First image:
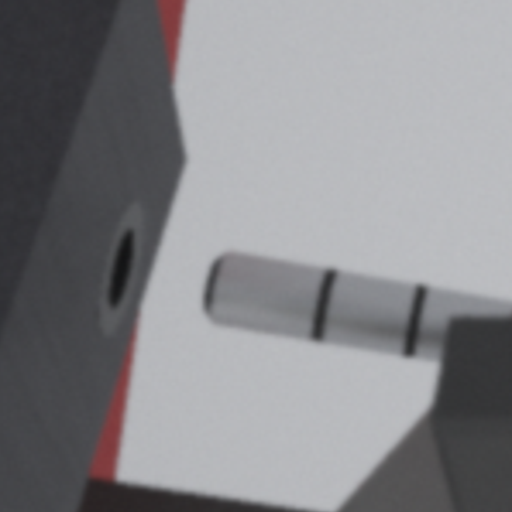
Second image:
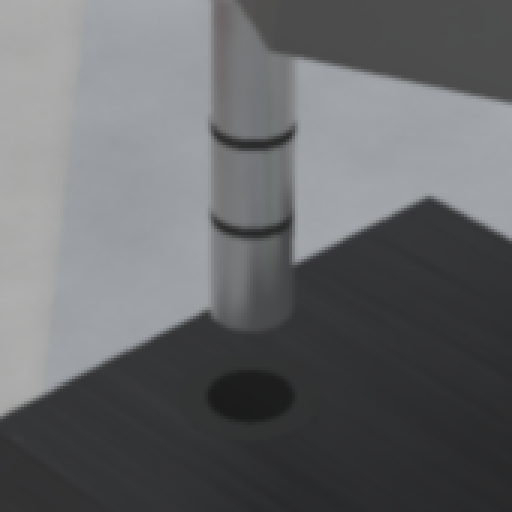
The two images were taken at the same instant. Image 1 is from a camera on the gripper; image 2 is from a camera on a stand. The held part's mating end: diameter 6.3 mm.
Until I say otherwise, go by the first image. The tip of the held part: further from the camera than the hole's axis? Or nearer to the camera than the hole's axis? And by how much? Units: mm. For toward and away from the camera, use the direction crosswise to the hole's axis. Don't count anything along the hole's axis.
further, 0.1 mm
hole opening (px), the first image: (121, 268)
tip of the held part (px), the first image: (209, 285)
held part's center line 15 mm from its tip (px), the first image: (392, 316)
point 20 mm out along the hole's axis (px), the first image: (367, 311)
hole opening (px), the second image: (250, 396)
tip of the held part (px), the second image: (251, 317)
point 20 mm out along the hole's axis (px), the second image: (252, 171)
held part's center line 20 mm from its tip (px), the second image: (253, 87)
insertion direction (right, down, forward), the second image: [-0.03, 0.92, 0.39]
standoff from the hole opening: 7.1 mm
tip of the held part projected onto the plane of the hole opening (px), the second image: (250, 395)
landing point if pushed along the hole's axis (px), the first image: (121, 269)
